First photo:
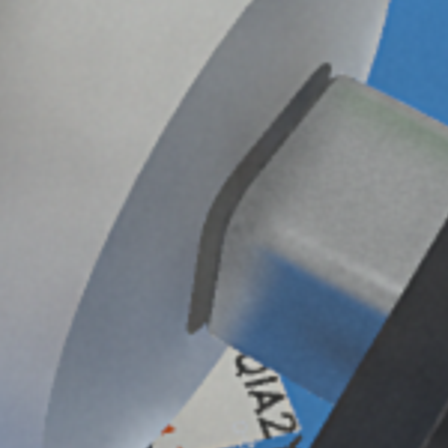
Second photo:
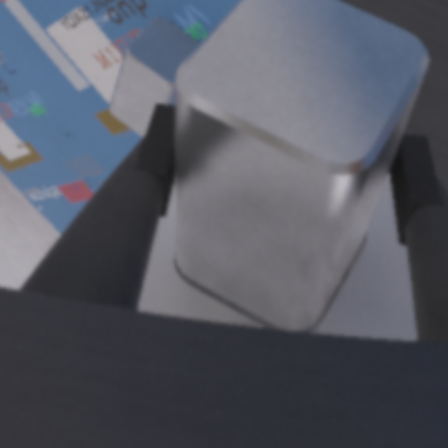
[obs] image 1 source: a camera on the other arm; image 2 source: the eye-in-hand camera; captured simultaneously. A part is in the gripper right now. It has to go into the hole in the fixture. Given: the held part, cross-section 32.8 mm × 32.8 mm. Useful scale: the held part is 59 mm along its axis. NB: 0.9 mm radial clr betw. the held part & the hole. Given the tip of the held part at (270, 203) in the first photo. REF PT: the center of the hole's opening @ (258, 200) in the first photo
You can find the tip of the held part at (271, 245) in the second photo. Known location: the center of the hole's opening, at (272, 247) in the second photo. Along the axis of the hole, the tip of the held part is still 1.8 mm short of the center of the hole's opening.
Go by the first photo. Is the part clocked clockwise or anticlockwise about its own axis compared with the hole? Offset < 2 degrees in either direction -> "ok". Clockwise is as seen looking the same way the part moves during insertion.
ok
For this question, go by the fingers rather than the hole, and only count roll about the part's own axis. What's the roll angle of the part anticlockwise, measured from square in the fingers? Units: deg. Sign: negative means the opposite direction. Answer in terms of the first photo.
-24
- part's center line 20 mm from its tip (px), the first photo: (395, 270)
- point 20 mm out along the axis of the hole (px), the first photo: (383, 268)
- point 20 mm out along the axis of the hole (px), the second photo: (282, 199)
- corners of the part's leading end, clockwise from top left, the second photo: (245, 164), (364, 225), (301, 335), (172, 264)
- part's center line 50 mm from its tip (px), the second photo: (300, 98)
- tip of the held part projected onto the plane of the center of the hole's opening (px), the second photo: (270, 249)
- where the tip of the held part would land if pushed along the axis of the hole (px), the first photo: (259, 197)
